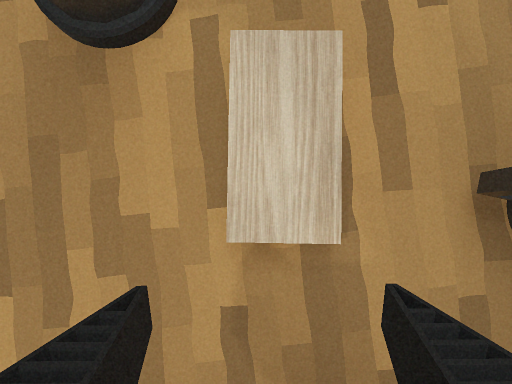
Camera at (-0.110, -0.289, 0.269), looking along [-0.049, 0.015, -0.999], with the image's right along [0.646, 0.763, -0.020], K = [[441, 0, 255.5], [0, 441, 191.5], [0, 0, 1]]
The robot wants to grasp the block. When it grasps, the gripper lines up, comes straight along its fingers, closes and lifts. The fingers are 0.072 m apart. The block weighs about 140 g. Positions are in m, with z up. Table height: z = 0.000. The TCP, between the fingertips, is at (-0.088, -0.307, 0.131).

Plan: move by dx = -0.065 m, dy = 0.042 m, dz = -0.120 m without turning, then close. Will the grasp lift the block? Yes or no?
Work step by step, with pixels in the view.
Open fingertips: (186, 132) and (309, 131)
Their height above the table: 0.011 m
Way in: a finger hits the block at (313, 157).
Answer: No

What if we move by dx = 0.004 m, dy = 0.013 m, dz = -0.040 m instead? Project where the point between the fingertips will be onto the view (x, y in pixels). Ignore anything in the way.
(296, 273)

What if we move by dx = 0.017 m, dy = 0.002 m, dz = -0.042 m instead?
(296, 313)

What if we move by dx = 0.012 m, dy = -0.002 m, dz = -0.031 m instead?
(281, 316)

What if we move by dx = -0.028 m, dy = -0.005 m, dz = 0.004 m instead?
(192, 247)

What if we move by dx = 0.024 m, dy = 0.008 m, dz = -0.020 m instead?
(328, 332)

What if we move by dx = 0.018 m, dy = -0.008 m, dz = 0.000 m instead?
(281, 368)

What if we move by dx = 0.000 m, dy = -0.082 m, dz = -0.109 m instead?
(152, 360)

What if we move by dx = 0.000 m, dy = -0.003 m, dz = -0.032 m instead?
(260, 293)
